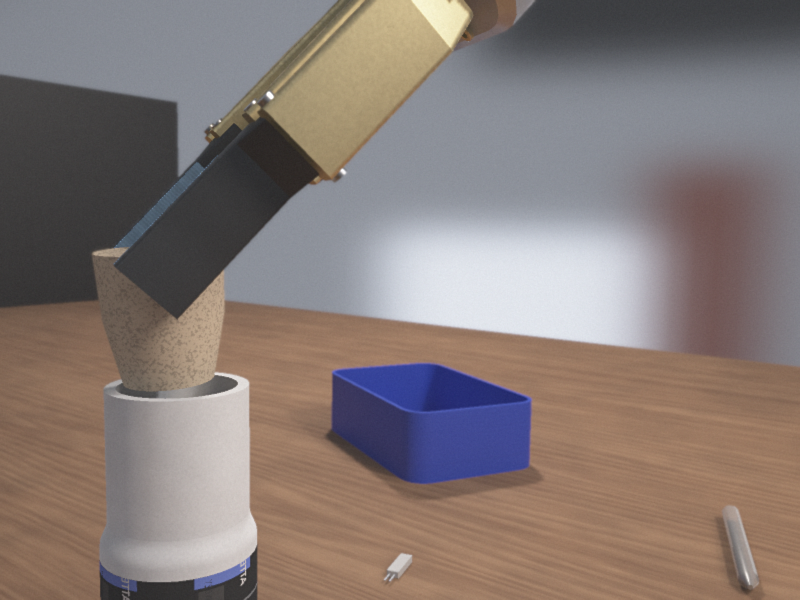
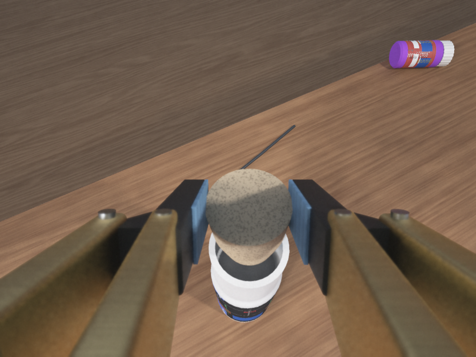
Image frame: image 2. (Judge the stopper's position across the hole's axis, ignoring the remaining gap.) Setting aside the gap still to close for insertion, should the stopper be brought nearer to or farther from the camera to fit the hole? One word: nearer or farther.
nearer
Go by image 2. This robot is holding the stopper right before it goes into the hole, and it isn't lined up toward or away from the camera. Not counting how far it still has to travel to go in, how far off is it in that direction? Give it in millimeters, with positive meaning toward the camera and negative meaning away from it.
-2.4 mm
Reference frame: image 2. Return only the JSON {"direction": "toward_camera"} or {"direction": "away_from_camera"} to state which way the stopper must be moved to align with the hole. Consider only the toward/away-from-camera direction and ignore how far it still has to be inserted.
{"direction": "toward_camera"}
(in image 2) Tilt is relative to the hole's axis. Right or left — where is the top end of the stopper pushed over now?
It is pushed over to the left.
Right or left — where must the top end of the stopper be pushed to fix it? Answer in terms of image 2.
It must be pushed to the right.
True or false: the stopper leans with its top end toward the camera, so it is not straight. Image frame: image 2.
False
